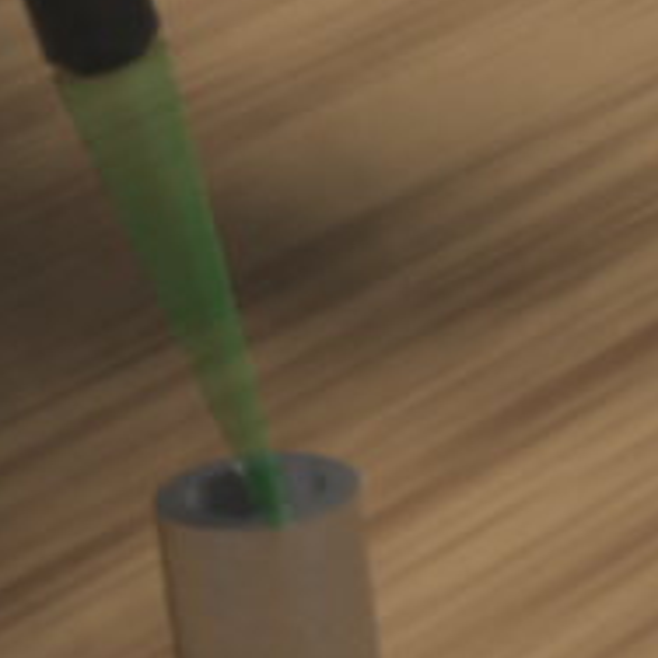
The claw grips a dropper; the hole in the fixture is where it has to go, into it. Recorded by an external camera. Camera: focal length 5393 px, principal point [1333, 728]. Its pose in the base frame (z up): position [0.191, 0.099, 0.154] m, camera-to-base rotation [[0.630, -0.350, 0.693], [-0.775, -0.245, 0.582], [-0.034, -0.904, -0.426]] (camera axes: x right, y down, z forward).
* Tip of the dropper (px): [279, 527]
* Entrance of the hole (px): [256, 490]
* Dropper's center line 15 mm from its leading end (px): [183, 263]
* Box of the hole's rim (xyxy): [186, 464, 326, 517]
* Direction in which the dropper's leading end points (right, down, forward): [0.22, 0.85, 0.48]
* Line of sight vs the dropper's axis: 66°
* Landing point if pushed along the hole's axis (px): [280, 532]
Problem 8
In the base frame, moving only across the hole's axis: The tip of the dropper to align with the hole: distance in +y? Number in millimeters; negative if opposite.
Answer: 5.3
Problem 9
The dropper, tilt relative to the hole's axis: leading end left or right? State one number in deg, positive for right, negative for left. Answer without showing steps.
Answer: 11
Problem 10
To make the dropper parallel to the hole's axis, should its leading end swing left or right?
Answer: Left
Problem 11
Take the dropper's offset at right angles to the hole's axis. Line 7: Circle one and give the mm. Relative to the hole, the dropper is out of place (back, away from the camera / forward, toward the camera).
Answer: Forward, toward the camera, 6.0 mm
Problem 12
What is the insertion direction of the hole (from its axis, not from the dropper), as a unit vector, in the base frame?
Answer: [0.00, 0.00, -1.00]
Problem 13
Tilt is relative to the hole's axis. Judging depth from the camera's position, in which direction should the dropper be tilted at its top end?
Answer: Away from the camera's position
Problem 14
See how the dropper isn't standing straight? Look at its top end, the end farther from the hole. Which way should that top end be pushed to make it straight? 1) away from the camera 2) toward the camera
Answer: 1
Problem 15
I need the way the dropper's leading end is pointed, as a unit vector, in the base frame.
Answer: [0.18, -0.10, -0.98]
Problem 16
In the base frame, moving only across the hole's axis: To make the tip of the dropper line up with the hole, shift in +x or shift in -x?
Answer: +x
